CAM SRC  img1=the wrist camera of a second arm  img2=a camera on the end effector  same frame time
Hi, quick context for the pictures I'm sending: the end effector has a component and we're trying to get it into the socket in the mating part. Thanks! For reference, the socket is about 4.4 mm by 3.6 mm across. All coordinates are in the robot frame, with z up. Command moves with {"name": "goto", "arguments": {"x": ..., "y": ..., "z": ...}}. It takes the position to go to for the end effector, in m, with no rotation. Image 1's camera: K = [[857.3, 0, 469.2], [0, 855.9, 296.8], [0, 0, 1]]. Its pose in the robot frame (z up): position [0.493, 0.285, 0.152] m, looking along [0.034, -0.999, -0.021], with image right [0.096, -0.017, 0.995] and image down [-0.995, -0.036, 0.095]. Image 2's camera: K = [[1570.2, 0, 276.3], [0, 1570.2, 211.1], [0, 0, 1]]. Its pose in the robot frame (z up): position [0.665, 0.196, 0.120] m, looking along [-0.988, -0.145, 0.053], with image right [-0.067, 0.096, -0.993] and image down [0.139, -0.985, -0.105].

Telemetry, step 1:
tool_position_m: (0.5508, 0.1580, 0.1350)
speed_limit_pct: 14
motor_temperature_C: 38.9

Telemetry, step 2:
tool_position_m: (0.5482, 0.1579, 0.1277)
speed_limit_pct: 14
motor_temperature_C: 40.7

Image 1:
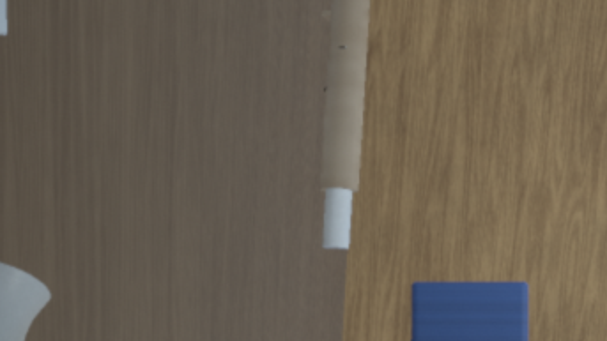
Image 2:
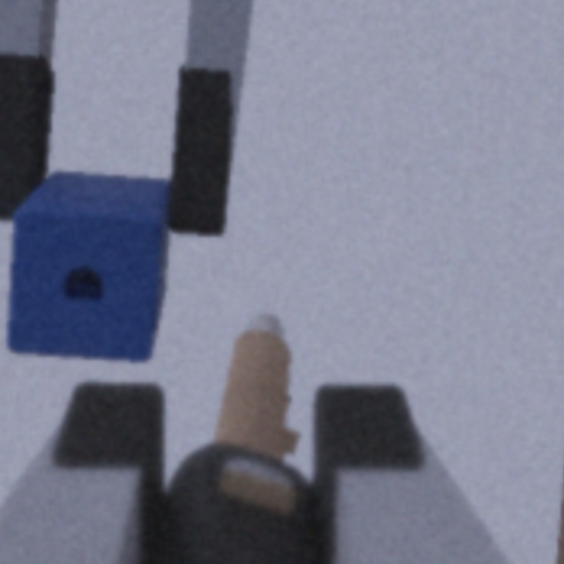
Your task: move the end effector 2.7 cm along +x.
{"name": "goto", "arguments": {"x": 0.5752, "y": 0.1579, "z": 0.1277}}

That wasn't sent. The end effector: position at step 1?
(0.5508, 0.1580, 0.1350)
